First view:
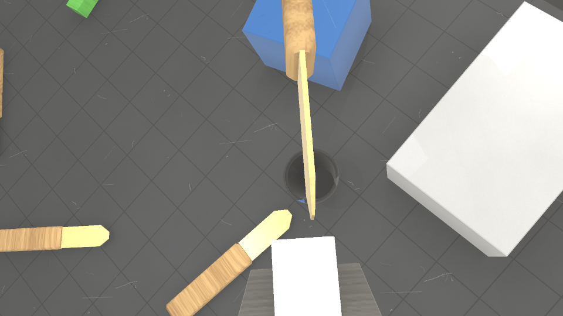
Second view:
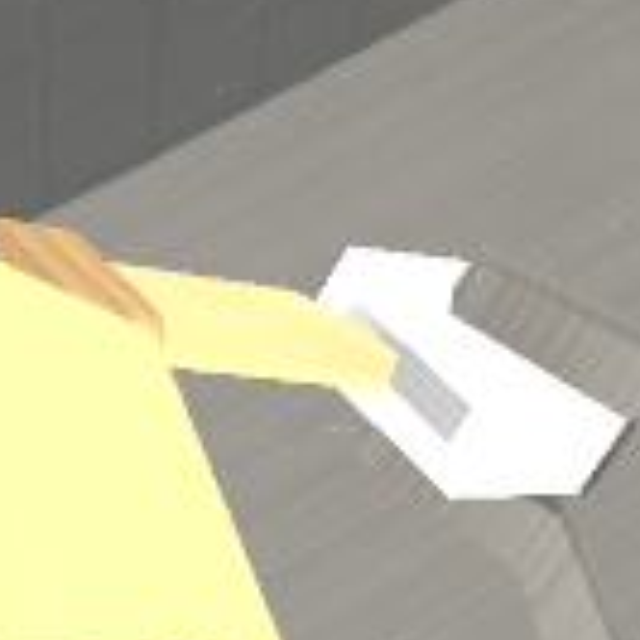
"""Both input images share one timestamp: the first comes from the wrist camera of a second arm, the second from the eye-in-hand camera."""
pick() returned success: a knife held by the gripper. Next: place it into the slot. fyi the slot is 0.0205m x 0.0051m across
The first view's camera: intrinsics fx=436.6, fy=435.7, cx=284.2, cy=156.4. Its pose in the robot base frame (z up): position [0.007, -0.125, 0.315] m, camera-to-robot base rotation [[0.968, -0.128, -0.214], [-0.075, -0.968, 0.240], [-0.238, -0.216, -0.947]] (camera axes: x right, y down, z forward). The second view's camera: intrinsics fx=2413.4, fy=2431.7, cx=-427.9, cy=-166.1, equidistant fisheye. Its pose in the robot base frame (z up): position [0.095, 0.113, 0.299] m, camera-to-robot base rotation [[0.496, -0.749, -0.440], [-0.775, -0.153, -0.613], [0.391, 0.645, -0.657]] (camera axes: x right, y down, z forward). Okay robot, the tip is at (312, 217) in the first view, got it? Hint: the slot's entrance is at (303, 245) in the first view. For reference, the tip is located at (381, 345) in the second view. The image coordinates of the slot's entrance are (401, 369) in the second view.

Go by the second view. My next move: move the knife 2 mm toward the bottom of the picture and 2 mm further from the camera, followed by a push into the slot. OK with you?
No. Swing the knife's back end 2° nearer to the camera, pivoting on its tip. Turn it 3° clockwise, as seen from its back end. Then make that move, and slide it straight in.
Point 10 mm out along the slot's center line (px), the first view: (300, 205)
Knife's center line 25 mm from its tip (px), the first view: (305, 126)
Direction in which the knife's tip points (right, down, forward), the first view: [0.05, 0.93, -0.35]
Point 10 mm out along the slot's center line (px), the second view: (350, 366)
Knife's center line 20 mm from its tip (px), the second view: (266, 330)
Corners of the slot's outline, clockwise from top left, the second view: (356, 296), (473, 408), (448, 445), (333, 332)
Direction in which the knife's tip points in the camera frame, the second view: [0.82, 0.22, 0.53]
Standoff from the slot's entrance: 7 mm
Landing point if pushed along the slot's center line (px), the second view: (415, 347)
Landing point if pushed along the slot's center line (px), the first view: (315, 244)

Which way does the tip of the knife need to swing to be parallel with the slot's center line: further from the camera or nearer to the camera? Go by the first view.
Further

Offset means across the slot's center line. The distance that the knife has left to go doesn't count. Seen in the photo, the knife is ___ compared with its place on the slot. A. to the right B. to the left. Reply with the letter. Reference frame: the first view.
A

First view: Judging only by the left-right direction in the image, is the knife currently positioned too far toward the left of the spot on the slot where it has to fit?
No
